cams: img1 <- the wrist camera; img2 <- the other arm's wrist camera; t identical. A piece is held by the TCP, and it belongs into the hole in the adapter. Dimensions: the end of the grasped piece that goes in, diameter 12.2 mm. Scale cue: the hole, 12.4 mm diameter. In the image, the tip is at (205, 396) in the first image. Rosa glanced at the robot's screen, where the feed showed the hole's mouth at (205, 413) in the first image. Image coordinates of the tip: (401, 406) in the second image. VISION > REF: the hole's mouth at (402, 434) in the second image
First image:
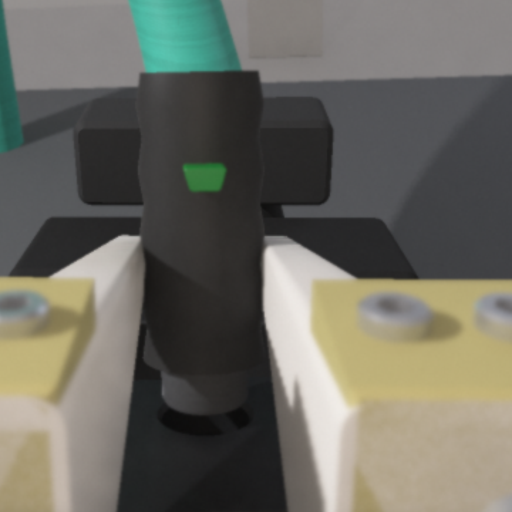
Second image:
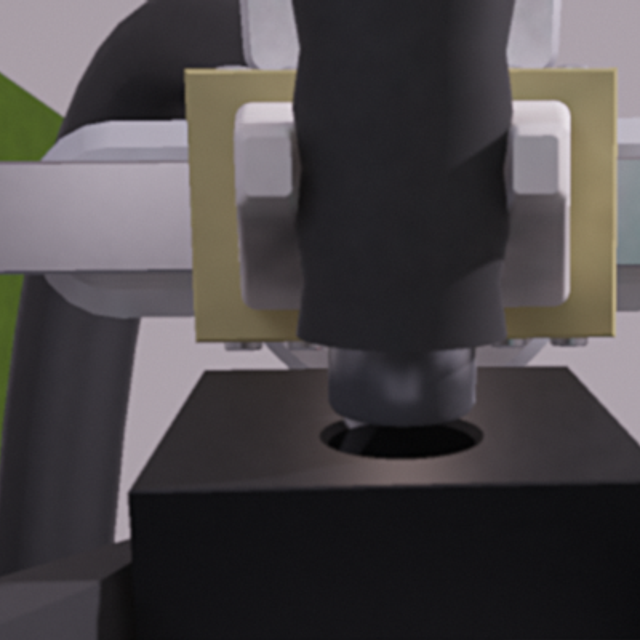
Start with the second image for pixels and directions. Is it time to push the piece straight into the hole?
Yes. It's lined up and straight, so guide it straight in.
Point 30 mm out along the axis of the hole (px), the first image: (202, 205)
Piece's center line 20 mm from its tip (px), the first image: (202, 259)
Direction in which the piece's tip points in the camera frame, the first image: [0.02, 0.99, 0.15]
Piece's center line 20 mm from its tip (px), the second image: (403, 160)
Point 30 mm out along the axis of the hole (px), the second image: (401, 58)
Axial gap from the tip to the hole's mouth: 2.4 mm
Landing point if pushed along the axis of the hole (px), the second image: (401, 434)
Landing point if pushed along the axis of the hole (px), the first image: (205, 413)

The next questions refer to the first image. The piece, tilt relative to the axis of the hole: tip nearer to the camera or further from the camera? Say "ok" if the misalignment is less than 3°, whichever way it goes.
ok
